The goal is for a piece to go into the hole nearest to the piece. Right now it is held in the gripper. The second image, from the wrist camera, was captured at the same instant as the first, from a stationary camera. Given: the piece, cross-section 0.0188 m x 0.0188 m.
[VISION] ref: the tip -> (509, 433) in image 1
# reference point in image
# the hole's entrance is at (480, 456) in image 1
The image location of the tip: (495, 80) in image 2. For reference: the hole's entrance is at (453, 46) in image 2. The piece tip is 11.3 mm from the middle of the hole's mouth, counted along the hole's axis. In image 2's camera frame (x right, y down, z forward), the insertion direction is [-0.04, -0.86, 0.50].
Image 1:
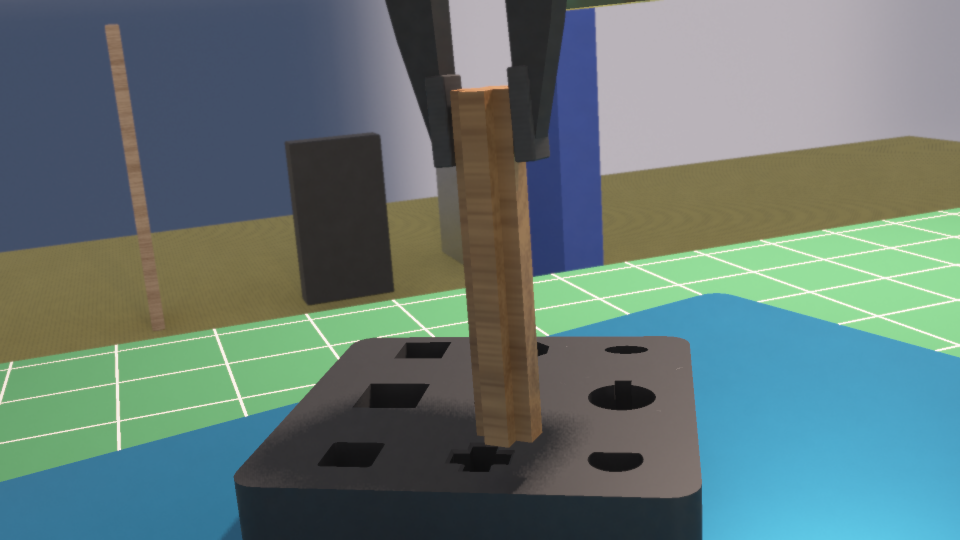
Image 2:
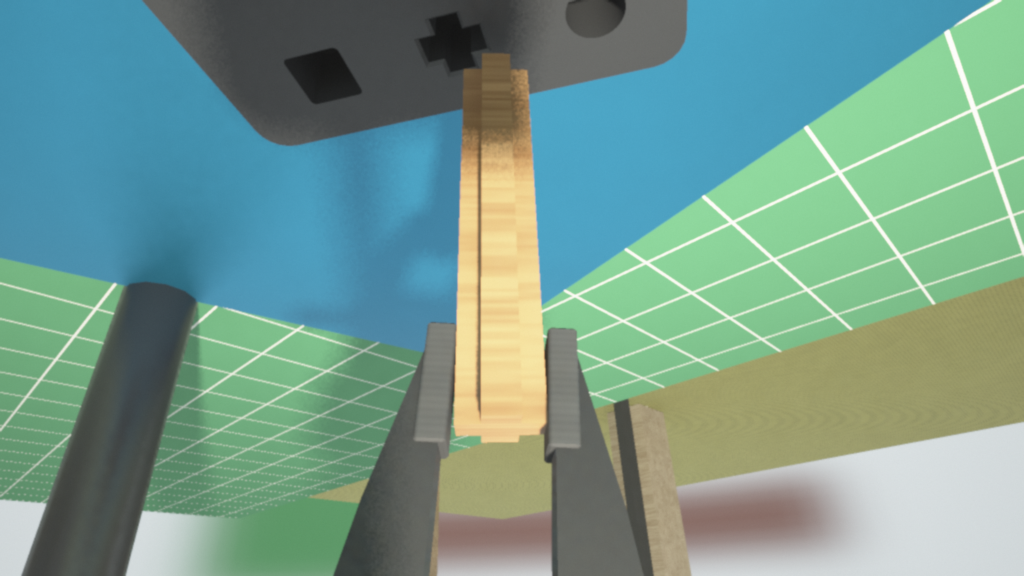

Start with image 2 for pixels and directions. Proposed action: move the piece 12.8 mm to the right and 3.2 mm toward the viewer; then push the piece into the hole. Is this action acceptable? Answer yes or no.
No. That move goes the wrong way. Roll the piece 16 degrees anticlockwise, as seen from its back end. Move the piece 12.8 mm to the left and 3.2 mm toward the viewer. Then guide it straight in.
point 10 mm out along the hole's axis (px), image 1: (478, 428)
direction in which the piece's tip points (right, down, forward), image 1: [0.07, 0.97, 0.24]
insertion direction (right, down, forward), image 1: [0.06, 0.97, 0.25]
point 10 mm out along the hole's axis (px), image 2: (452, 67)
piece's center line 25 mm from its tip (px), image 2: (496, 140)
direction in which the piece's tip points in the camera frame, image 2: [-0.02, -0.86, 0.51]
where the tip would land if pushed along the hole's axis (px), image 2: (494, 55)
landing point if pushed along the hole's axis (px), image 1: (511, 466)
